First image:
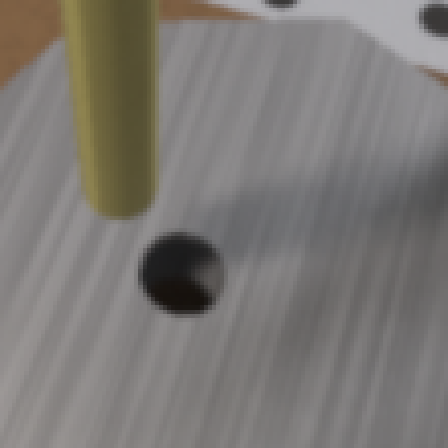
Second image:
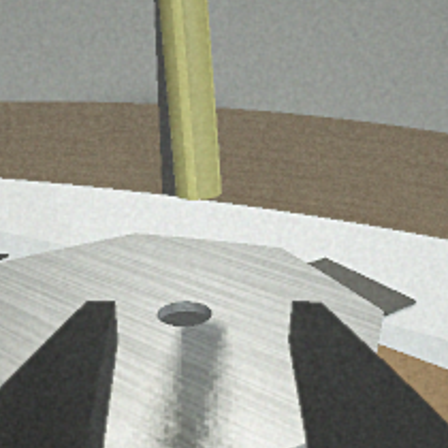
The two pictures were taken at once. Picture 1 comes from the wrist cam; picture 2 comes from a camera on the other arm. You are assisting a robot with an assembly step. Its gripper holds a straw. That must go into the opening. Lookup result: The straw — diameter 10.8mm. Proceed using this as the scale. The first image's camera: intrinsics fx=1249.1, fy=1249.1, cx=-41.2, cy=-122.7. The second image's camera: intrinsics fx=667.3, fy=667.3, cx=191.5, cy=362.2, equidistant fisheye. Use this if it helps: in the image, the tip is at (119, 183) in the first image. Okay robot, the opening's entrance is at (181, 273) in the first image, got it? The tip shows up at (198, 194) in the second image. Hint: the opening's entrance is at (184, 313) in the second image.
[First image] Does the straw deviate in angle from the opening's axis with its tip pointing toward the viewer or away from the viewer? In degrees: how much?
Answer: 3.6° away

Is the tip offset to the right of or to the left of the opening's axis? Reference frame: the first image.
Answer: Left

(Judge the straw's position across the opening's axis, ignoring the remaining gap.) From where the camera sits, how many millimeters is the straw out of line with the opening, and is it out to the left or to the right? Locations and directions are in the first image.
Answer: 9.5 mm, to the left
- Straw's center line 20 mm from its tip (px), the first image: (115, 119)
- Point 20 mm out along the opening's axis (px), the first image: (186, 215)
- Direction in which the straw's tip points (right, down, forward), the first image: [0.12, 0.60, 0.79]
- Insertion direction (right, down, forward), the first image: [0.10, 0.65, 0.75]
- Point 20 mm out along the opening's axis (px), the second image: (181, 236)
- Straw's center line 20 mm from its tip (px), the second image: (192, 111)
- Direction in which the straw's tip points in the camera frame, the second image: [0.08, 0.87, 0.49]
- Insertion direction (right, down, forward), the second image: [0.03, 0.85, 0.52]
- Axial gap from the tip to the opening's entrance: 27.7 mm
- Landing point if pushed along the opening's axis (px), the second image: (201, 297)
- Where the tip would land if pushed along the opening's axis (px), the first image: (120, 266)
